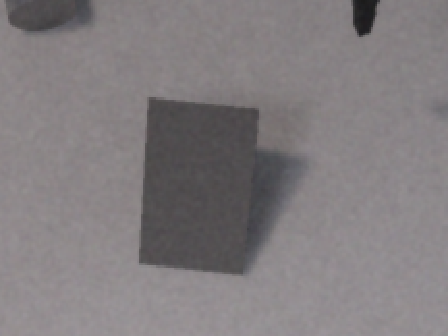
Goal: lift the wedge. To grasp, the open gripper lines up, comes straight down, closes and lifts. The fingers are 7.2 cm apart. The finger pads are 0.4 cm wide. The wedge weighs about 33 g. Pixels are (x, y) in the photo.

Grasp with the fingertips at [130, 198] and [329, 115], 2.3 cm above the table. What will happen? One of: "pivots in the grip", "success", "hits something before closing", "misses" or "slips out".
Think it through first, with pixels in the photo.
Way in: clear.
The fingers overlap it by 1.4 cm from their tips.
They meet a corner or a slope.
That's too steep for friction to hold.
Answer: slips out
